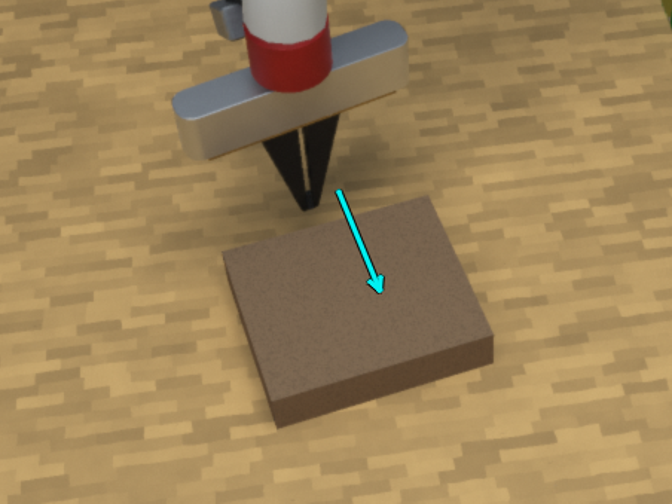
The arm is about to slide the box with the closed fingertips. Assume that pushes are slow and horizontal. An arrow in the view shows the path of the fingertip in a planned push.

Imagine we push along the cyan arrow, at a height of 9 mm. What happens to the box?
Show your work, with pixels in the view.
The push goes from (338, 191) to (379, 290).
In the view, it goes mostly down.
The center of mass is at (355, 306). Projected to the push's height, it's at (356, 313).
The push's line passes right of the center of mass.
Pushing down, right of the center of mass, turns it clockwise.
Answer: It slides, and turns clockwise by about 10° (seen from above).
